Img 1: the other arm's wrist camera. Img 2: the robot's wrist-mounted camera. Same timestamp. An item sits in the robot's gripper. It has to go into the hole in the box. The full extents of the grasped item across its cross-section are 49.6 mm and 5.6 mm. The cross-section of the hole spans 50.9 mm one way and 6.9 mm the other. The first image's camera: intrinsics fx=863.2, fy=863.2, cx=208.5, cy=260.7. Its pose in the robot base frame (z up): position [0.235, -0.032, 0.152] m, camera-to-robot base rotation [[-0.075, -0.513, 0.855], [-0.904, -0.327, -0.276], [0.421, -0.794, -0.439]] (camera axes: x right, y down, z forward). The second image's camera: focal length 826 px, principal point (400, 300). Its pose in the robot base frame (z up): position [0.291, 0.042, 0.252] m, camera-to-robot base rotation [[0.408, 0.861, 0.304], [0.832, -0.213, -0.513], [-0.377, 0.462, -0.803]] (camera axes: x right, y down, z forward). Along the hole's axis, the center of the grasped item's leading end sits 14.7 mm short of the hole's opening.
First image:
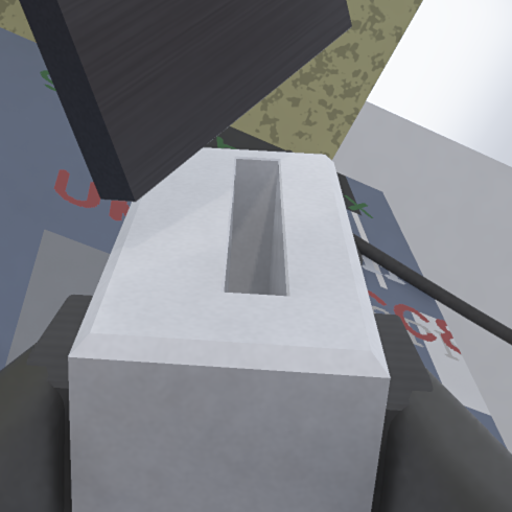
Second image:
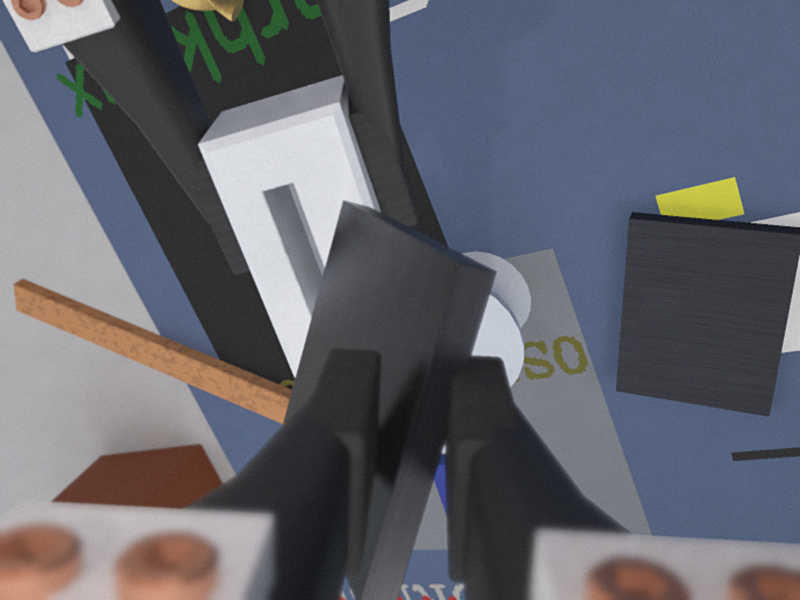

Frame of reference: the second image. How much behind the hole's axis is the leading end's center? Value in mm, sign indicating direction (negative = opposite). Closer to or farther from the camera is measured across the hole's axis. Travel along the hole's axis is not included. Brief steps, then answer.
The second image: leading end at (324, 318), hole at (316, 290)
The first image: leading end at (241, 103), hole at (256, 212)
Let g be the gap along the axis, d the offset away from the second image's camera, and s the offset to the right in the second image
s ≈ 2.5 mm
In the second image it looks 5.3 mm out along the axis: 0.45 g + 0.89 d - 0.01 s = 5.3
In the first image it looks 13.8 mm out along the axis: 0.94 g + 0.31 d + 0.15 s = 13.8
Solving: g = 14.8 mm, d = -1.5 mm
Final answer: -1.5
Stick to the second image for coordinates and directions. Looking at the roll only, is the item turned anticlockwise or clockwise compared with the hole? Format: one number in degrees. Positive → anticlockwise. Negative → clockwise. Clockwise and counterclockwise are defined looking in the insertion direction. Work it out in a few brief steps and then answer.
Across its leading end, its midline runs from (294, 428) to (355, 203)
Matched to the hole, that would run from (362, 419) to (283, 207)
So it's rolled about 35° clockwise
Final answer: -35
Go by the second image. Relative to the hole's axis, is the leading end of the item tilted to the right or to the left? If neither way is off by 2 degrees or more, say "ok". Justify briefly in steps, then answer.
Leading end at (324, 318)
50 mm back along its center line: (392, 402)
If it were straight, that would be at (302, 471)
The difference has a component of 77.6 px to the right
At about 6.52 px/mm, that's 77.6 / 6.52 = 11.9 mm
Its back end leans asin(11.9 / 50) = 14° that way, so its leading end points to the left
Final answer: Left
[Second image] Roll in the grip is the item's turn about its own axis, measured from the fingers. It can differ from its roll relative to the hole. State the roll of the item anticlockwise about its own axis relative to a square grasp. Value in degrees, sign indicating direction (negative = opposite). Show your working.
Across its leading end, its midline runs from (294, 428) to (355, 203)
Square in the fingers, that would run from (322, 429) to (327, 199)
So it's rolled about 14° clockwise
Final answer: -14
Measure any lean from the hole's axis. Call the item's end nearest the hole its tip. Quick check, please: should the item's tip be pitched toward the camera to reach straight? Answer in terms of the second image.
Yes
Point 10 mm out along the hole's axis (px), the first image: (261, 140)
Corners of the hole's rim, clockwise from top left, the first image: (236, 156), (278, 159), (287, 294), (223, 291)
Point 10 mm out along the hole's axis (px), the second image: (313, 311)
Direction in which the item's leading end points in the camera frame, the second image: [-0.29, -0.24, 0.93]
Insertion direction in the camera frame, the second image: [-0.01, -0.45, 0.89]
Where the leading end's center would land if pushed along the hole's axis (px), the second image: (329, 287)
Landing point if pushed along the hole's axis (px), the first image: (235, 211)
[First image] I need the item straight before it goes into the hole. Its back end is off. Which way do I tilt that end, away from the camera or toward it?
Away from the camera.
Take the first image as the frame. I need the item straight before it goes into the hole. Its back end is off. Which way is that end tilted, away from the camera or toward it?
Toward the camera.
